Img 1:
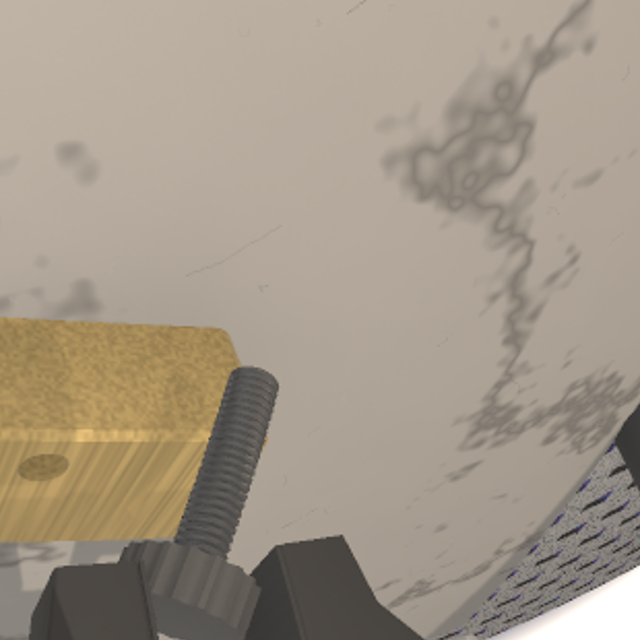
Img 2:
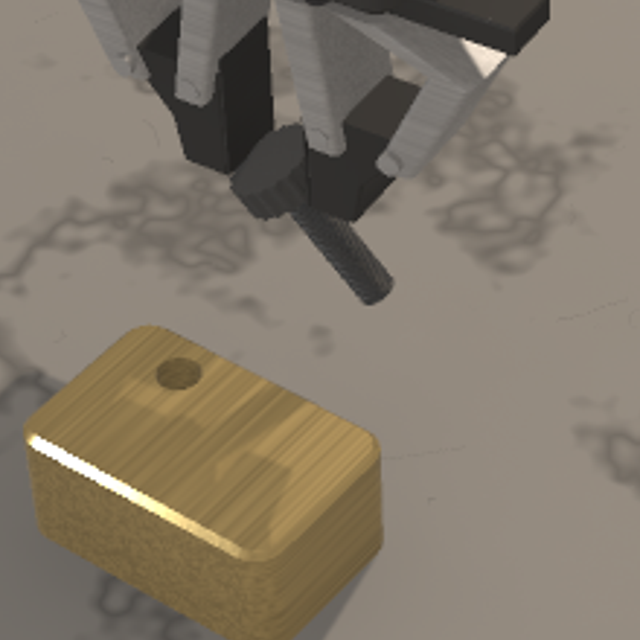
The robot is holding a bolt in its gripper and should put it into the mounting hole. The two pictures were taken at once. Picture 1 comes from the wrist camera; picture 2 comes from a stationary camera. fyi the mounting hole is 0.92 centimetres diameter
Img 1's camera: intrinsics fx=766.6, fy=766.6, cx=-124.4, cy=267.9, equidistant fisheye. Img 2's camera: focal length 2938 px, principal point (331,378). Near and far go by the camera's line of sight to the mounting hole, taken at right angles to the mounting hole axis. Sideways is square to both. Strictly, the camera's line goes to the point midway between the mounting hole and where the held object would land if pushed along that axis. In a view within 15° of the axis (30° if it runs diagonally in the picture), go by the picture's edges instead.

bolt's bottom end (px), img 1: (254,381)
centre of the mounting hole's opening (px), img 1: (43,467)
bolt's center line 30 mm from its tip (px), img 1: (192,568)
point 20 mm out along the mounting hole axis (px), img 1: (58,570)
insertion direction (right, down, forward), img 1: [0.00, -0.68, 0.73]
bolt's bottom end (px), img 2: (378,291)
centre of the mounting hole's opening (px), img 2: (178,373)
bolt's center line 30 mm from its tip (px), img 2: (292,185)
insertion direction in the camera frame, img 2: [0.03, 0.72, 0.69]
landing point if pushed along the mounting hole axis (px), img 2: (379,320)
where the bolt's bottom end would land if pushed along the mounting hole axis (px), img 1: (239,342)
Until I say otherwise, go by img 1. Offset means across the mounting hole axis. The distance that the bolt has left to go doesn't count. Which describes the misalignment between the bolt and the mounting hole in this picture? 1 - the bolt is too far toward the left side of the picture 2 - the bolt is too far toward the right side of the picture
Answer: 2
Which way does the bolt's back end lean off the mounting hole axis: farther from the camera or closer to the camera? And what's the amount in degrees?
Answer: 0 degrees
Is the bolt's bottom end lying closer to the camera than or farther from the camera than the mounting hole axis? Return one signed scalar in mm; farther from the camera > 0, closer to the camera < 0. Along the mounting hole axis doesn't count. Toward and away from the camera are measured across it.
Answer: -19.8
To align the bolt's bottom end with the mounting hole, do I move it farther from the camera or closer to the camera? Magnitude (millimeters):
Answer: farther, 19.8 mm
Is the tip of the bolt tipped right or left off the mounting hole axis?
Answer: right
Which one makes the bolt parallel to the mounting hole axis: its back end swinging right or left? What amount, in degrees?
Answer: right, 32 degrees
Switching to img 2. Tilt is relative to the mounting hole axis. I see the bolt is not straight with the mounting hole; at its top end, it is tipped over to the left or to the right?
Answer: It is tipped to the left.
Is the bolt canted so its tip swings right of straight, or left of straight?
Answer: Right
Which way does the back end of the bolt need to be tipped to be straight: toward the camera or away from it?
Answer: The back end needs to be tipped toward the camera.
